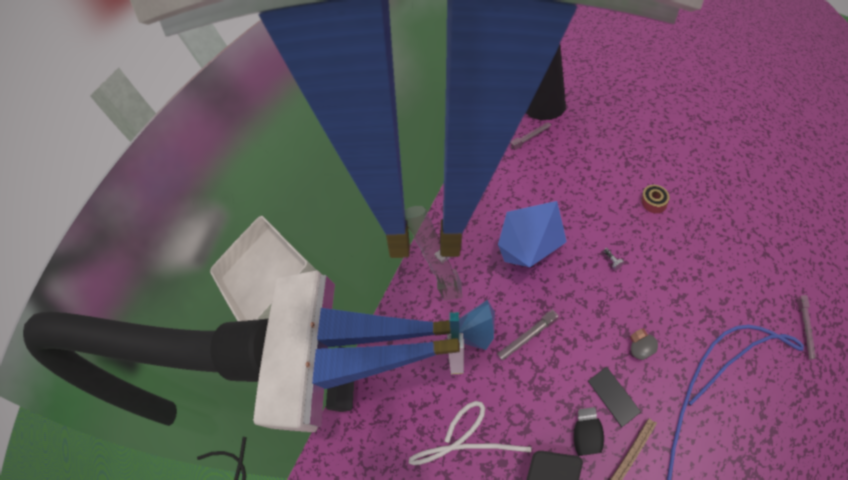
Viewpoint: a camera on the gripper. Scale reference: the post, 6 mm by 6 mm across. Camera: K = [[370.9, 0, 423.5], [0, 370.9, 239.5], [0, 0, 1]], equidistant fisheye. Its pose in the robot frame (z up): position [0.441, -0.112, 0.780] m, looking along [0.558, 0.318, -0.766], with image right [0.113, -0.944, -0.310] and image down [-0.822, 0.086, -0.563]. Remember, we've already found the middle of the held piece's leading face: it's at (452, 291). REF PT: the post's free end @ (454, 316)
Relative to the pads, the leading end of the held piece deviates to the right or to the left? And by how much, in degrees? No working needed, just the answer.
right, 15°
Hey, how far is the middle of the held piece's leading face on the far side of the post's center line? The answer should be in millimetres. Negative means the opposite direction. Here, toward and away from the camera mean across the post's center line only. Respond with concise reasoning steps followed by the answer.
Leading end at (452, 291), post at (454, 316)
Gap along the axis ≈ 32.6 mm
Pushed straight on, it lands at (454, 314)
Its miss has a component of 2.4 px further from the camera
Scale that way ≈ 1.45 px/mm
Offset = 2.4 / 1.45 = 1.7 mm
Answer: 1.7
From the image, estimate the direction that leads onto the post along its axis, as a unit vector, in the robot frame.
[0.00, 0.22, -0.98]
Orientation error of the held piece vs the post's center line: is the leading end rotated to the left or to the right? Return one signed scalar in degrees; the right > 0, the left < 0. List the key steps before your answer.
Leading end at (452, 291)
50 mm back along its center line: (428, 242)
If it were straight, that would be at (449, 239)
The difference has a component of 20.5 px to the left
At about 2.27 px/mm, that's 20.5 / 2.27 = 9.0 mm
Its rear end leans asin(9.0 / 50) = 10° that way, so its leading end points to the right
Answer: 10
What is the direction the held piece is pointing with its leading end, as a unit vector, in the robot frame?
[0.03, 0.04, -1.00]
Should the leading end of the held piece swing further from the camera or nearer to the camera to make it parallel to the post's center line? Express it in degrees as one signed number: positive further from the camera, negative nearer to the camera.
0
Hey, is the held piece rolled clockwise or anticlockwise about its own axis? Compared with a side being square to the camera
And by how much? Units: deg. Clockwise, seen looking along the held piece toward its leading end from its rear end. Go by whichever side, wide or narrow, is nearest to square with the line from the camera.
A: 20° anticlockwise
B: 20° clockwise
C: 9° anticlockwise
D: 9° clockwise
B
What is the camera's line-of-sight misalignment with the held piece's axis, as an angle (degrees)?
28°
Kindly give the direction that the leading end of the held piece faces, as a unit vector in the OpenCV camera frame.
[0.27, 0.54, 0.80]
